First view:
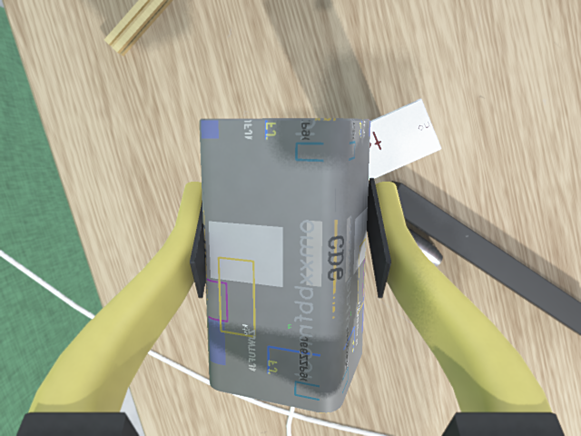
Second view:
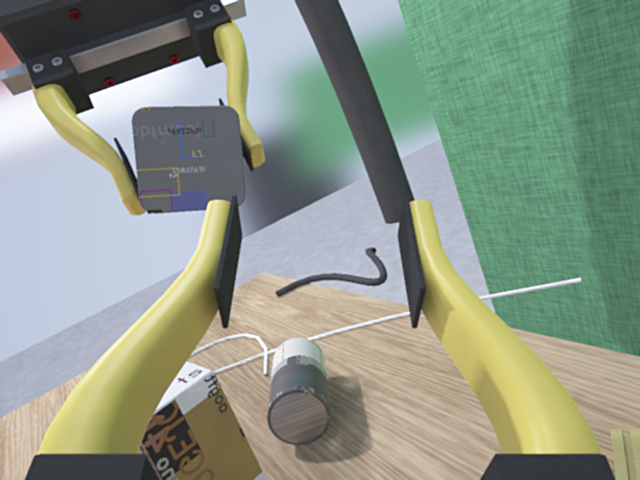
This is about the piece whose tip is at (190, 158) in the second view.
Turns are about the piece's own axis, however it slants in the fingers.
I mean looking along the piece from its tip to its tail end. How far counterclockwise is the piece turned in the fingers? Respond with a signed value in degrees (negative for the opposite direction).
-19.2
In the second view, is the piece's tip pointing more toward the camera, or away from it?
toward
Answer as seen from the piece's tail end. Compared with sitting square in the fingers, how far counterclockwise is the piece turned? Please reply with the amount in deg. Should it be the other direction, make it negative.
19.2
